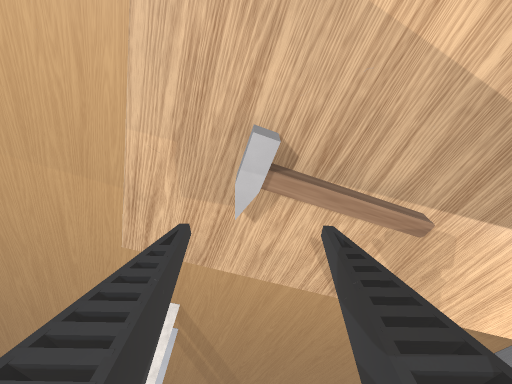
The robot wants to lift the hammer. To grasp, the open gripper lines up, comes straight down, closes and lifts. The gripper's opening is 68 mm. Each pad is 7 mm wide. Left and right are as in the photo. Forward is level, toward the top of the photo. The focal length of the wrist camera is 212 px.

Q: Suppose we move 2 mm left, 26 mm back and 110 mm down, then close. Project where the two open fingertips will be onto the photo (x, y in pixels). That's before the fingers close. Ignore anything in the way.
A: [221, 174] and [288, 175]

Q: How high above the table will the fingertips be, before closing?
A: 8 mm

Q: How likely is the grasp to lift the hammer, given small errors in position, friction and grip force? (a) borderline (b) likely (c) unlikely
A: c

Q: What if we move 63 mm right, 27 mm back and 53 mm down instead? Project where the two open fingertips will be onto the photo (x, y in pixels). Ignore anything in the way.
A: [293, 209] and [379, 210]

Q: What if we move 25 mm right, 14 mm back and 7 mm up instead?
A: [239, 257] and [369, 259]

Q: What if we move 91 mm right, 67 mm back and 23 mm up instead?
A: [352, 341] and [467, 343]

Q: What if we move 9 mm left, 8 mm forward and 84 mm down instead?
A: [205, 152] and [287, 153]
